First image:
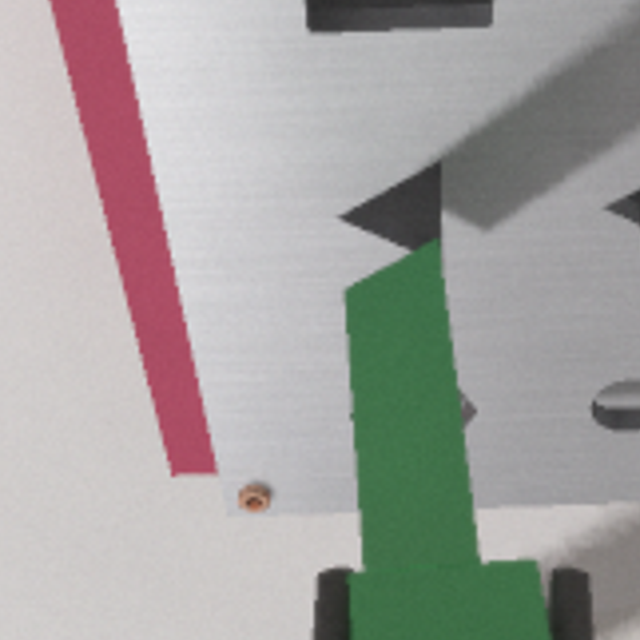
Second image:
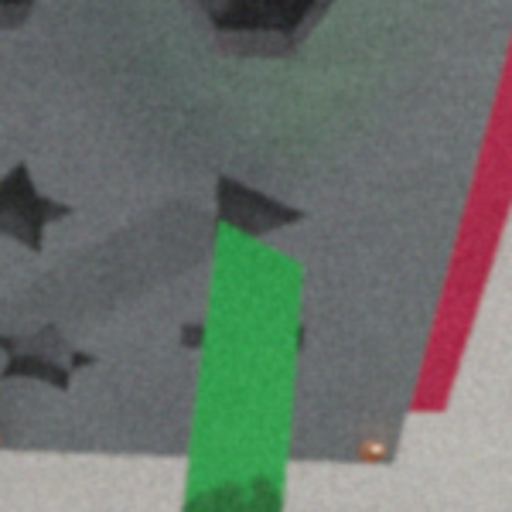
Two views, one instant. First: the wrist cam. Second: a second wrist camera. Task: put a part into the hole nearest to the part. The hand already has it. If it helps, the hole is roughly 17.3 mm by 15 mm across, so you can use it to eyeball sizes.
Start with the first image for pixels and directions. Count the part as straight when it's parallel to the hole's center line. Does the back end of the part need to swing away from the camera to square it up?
No

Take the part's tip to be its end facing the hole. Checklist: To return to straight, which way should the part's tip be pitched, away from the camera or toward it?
The tip should be pitched 3° away from the camera.

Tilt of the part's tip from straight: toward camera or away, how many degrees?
Toward, 3°

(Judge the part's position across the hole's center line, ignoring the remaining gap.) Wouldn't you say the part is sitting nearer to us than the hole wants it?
No

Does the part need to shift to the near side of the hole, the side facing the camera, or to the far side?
near

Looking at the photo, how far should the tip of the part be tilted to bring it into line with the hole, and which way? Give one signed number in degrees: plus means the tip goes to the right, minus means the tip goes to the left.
3°

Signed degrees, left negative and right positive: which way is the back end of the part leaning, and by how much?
+3°
